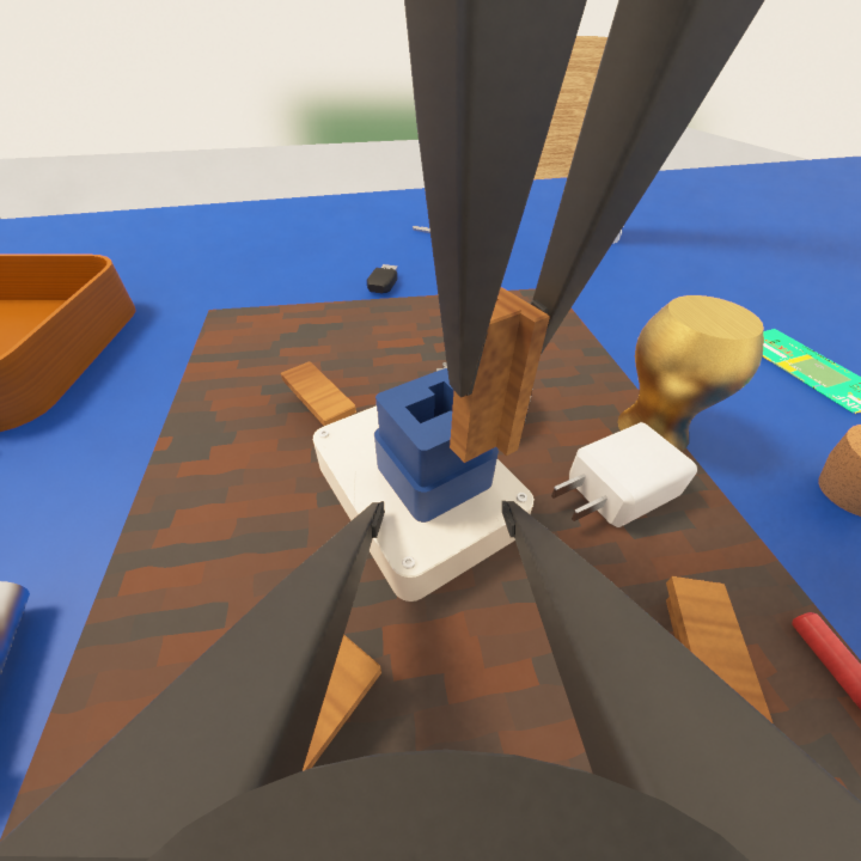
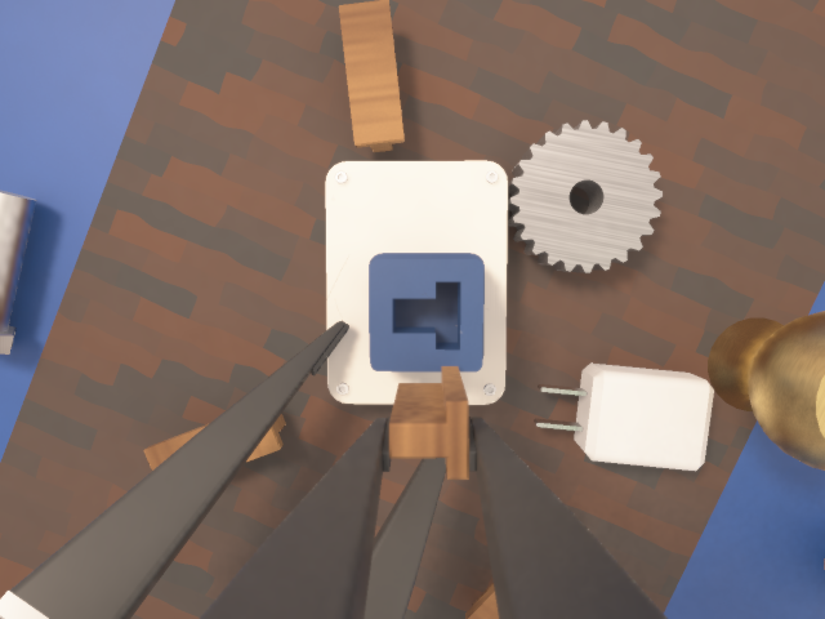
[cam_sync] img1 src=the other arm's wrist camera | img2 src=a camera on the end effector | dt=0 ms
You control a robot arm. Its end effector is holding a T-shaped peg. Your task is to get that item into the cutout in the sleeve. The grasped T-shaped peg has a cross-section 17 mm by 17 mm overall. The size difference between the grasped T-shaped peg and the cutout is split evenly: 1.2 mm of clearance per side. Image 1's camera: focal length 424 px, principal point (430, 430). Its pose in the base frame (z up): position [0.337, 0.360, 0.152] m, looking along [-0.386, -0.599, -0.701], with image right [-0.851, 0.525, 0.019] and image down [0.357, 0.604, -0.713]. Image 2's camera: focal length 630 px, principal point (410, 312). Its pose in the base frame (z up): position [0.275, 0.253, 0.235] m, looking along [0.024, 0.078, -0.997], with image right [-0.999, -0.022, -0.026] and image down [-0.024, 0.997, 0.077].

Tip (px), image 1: (478, 445)
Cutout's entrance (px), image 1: (436, 405)
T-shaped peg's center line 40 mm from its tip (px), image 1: (494, 333)
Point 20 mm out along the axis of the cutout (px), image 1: (438, 356)
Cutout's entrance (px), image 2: (426, 315)
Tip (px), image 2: (428, 395)
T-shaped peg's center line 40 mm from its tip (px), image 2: (428, 433)
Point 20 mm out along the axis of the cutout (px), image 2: (426, 322)
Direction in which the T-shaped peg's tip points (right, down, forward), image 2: [0.03, -0.08, 1.00]
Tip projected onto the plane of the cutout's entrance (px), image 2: (428, 395)
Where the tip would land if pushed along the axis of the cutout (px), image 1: (478, 445)

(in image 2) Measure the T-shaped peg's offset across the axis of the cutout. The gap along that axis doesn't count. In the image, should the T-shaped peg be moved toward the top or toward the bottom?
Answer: Top

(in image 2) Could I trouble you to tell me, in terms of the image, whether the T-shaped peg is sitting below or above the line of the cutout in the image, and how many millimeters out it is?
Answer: Below, 23.0 mm

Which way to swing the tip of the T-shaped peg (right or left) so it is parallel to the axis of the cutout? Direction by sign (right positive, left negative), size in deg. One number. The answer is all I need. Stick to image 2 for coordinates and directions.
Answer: 0
